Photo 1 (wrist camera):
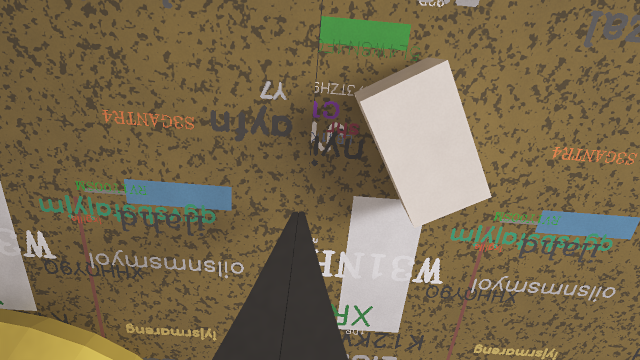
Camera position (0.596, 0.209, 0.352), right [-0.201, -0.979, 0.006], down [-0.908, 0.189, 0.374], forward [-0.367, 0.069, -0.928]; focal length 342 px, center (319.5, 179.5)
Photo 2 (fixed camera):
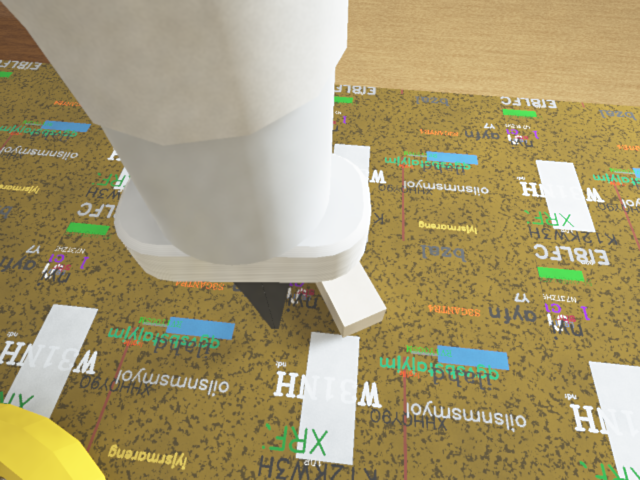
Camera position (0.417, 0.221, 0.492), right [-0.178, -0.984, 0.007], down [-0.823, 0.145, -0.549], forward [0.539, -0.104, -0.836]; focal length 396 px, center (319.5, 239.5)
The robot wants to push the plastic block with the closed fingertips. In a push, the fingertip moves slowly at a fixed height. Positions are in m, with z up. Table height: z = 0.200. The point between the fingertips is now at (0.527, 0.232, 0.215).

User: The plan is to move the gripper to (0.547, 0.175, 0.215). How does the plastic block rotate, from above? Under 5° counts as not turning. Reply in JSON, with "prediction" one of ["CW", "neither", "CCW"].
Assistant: {"prediction": "neither"}

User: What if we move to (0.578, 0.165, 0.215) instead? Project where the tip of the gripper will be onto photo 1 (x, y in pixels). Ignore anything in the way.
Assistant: (439, 65)

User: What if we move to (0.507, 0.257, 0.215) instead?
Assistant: (257, 259)
